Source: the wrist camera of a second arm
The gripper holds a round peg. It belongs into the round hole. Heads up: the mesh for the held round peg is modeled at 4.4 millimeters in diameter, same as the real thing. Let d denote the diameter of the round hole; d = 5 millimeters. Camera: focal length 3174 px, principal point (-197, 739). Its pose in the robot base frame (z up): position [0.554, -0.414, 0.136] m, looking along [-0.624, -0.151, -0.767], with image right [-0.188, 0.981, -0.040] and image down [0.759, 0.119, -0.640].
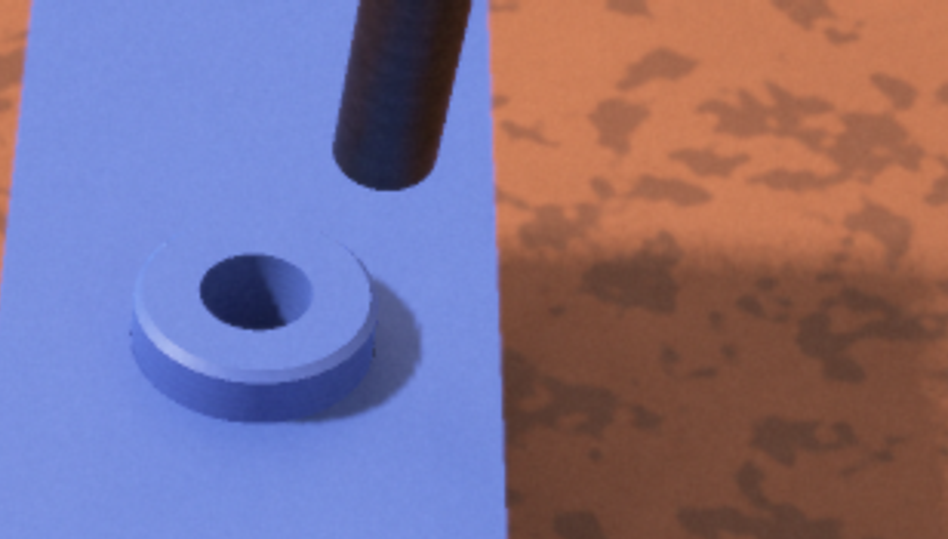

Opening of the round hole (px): (256, 291)
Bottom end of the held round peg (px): (384, 150)
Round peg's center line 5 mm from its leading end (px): (401, 70)
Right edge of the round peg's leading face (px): (437, 156)
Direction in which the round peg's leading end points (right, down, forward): [0.03, 0.49, 0.87]
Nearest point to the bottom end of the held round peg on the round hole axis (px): (268, 161)
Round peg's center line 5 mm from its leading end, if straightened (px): (397, 55)
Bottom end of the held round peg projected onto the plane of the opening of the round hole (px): (368, 281)

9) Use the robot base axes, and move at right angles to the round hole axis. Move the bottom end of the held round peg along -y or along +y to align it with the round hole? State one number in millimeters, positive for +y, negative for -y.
-4.8

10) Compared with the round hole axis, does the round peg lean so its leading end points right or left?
Left

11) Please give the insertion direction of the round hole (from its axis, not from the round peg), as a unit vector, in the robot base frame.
[0.00, 0.00, -1.00]

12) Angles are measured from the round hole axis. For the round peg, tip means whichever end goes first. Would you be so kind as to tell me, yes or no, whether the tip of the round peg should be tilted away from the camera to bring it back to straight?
No

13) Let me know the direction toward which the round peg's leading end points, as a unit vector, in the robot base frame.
[-0.17, -0.05, -0.98]

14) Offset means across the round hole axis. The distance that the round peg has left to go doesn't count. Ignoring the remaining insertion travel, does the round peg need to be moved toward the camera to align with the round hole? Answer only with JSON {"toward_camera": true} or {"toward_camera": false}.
{"toward_camera": true}

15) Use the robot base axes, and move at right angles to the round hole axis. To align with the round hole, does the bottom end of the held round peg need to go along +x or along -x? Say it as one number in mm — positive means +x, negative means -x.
1.4
